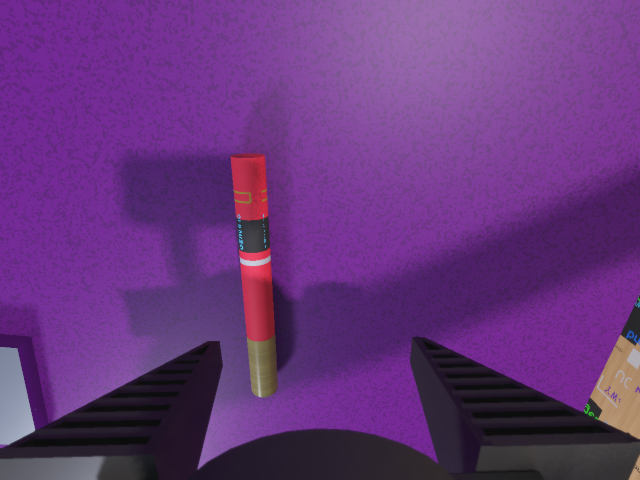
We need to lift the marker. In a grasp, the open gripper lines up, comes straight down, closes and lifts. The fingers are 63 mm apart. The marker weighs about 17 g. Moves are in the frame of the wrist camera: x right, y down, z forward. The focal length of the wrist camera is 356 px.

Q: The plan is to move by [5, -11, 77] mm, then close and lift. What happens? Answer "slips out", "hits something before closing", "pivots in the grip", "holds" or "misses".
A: hits something before closing

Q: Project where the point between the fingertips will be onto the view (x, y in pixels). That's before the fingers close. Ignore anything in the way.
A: [326, 286]

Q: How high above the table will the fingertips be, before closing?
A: 8 mm

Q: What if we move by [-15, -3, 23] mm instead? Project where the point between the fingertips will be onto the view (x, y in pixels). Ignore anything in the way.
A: [278, 326]

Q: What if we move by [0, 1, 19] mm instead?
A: [317, 337]
